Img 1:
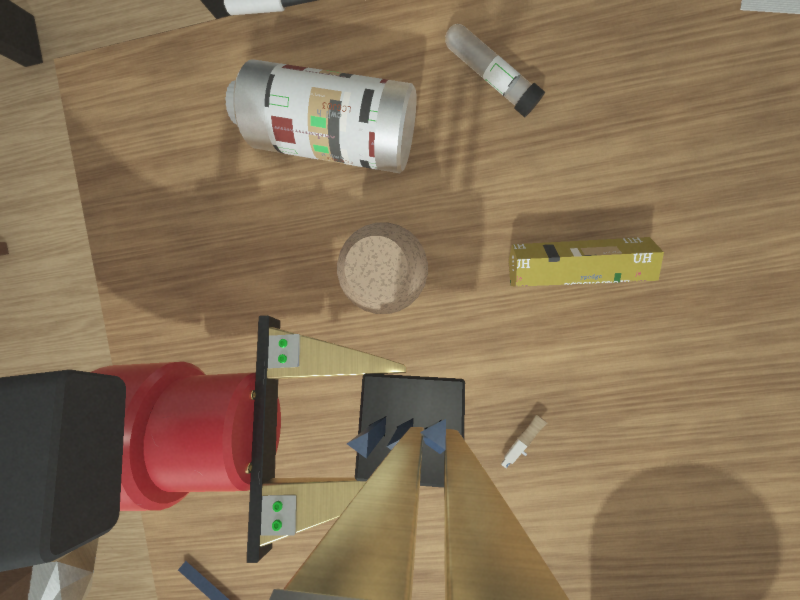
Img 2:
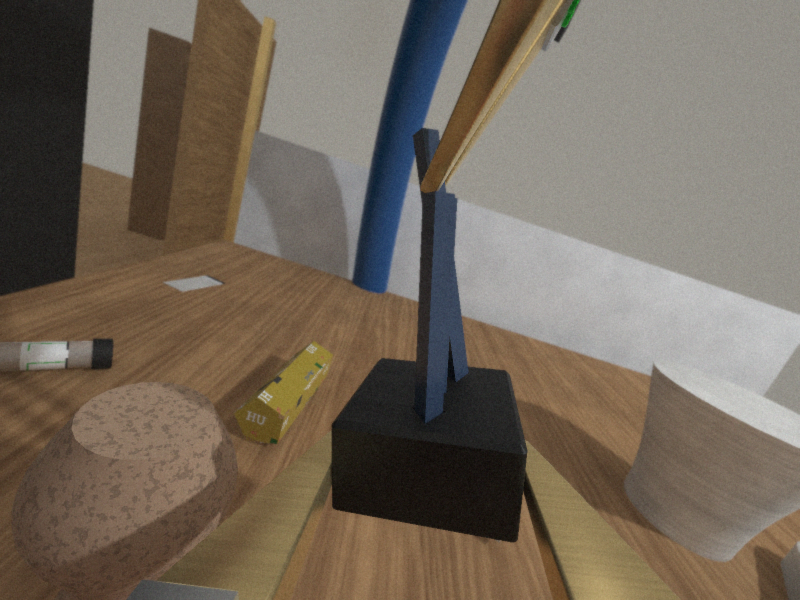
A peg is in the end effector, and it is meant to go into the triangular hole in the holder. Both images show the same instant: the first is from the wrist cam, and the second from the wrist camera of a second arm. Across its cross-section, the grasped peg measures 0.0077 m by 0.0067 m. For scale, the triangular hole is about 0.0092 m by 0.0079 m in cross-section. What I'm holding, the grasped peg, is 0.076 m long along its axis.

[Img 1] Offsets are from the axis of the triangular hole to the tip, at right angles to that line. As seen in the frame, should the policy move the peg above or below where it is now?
Above
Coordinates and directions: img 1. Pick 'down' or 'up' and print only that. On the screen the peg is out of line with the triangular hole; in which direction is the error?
down
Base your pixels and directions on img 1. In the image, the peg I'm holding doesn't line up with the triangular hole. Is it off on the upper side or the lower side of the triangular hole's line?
lower
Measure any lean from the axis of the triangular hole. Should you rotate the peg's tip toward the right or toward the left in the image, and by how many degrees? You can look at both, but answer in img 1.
Toward the left, 2°
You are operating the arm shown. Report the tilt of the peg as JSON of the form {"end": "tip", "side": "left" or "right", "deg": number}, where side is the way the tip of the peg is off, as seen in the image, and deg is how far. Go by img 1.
{"end": "tip", "side": "right", "deg": 2}
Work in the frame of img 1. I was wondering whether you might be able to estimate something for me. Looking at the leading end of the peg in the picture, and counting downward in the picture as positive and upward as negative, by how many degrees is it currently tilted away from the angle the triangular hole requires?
+10°
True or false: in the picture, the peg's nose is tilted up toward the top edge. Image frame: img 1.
False
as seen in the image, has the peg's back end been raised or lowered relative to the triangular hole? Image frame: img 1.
it's been raised.
